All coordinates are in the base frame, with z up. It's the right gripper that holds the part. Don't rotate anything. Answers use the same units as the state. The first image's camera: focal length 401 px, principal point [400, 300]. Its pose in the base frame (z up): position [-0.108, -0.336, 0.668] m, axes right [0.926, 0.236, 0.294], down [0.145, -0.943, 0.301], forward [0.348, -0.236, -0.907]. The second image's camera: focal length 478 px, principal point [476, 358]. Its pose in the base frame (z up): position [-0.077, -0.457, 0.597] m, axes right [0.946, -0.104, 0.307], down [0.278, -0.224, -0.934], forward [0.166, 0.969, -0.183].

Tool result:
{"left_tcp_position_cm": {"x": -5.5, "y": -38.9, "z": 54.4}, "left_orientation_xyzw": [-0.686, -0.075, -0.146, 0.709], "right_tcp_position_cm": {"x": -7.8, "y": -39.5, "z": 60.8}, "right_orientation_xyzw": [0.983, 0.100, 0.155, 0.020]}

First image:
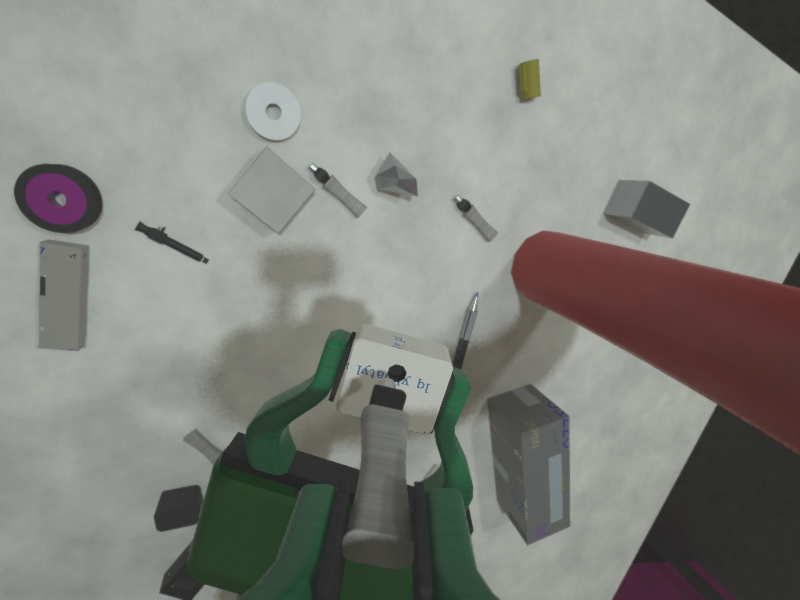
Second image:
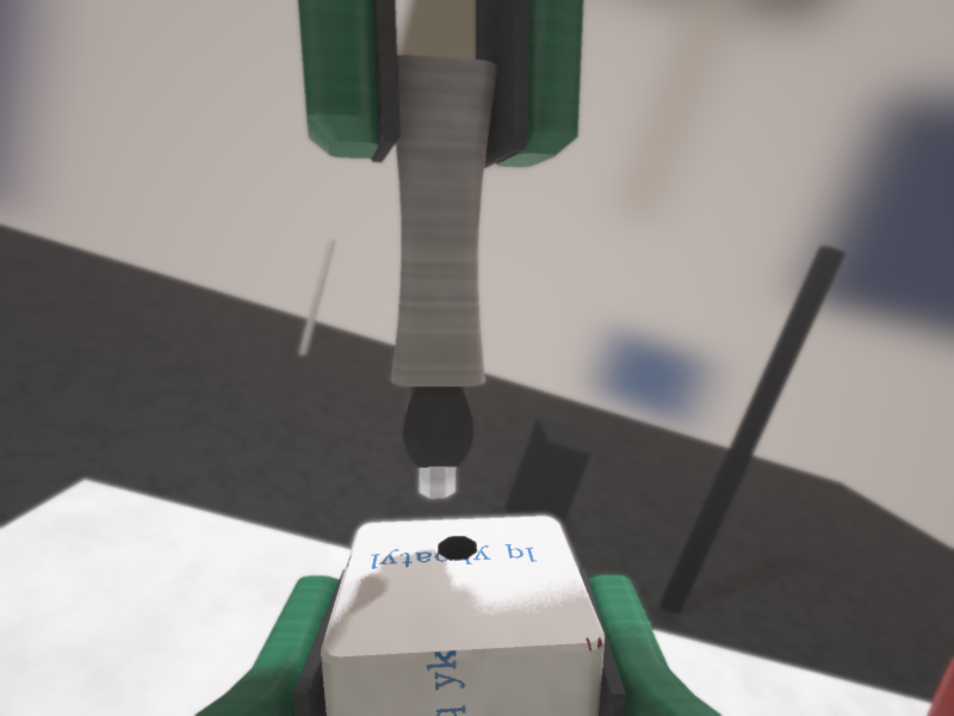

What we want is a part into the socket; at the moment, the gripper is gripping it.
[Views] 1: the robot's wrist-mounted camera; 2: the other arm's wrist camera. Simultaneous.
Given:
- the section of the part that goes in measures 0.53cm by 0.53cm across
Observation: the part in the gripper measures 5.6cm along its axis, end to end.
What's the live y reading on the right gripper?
-39.5 cm
